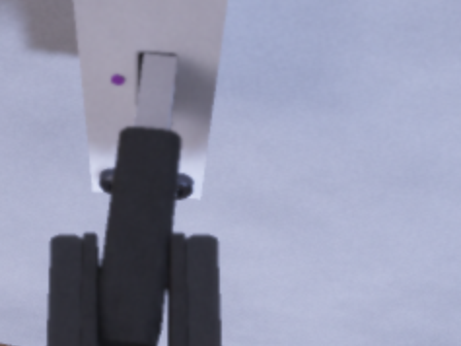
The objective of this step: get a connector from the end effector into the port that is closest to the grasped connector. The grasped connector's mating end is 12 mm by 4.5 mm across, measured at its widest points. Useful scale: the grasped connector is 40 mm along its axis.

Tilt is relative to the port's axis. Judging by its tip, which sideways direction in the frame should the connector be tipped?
Left
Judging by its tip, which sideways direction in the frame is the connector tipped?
Right
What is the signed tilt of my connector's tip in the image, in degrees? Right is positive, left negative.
2°
